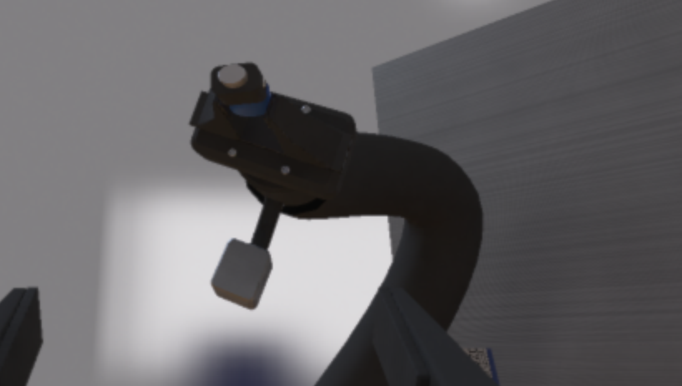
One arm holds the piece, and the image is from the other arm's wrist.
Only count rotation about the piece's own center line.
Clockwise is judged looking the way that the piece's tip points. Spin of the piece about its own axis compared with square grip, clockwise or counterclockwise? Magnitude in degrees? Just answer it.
clockwise, 22°
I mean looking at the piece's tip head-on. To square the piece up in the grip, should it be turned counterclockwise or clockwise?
clockwise
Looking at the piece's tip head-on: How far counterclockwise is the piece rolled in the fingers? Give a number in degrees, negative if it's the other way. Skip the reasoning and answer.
22
